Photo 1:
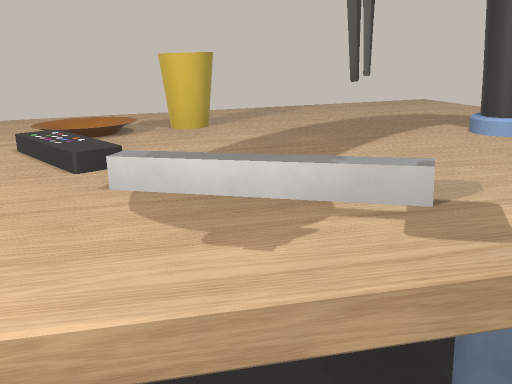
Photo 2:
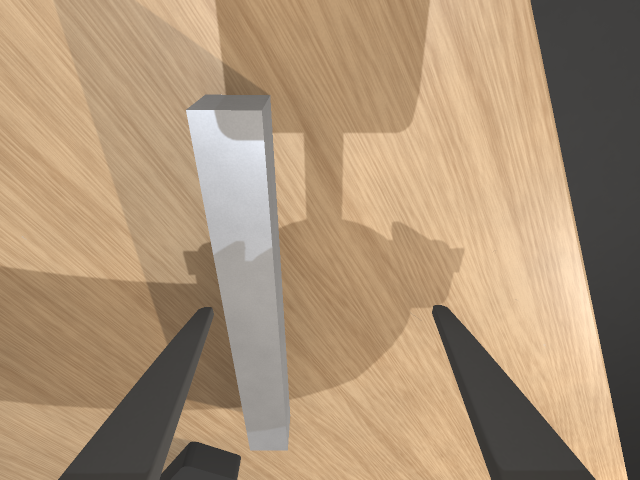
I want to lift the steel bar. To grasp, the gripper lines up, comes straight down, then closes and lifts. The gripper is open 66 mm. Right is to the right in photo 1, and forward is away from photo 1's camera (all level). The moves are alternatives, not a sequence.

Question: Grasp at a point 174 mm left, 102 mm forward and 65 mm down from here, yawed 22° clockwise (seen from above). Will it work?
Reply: No

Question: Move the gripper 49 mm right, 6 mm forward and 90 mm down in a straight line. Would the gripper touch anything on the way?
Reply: Yes

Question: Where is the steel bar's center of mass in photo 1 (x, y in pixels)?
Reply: [260, 175]

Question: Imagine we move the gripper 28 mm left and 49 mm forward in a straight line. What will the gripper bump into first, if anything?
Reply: Nothing

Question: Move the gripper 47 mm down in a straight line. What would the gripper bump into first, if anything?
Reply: Nothing

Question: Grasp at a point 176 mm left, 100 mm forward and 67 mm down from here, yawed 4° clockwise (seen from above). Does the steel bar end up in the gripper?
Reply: No.

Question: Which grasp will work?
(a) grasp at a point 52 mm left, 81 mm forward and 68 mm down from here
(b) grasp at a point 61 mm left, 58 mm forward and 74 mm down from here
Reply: (b)

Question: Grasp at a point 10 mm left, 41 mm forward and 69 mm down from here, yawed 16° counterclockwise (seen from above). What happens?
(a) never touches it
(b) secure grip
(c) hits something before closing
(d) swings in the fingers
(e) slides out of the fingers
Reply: d
